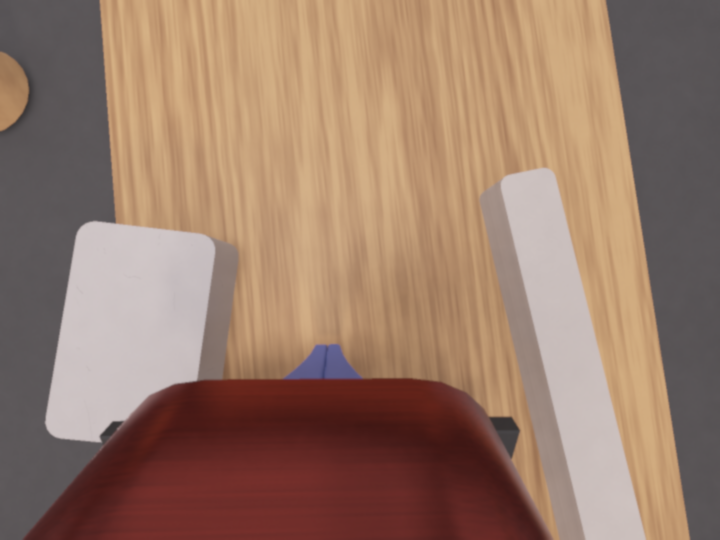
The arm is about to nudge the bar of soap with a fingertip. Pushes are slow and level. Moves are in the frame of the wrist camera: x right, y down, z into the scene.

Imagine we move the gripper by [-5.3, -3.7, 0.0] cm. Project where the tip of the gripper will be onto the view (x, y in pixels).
[211, 265]

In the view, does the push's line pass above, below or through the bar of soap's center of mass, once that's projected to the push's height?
Above it

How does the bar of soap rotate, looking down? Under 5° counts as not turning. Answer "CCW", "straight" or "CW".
CCW

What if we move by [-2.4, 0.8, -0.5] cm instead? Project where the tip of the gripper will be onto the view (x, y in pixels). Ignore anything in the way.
[272, 369]
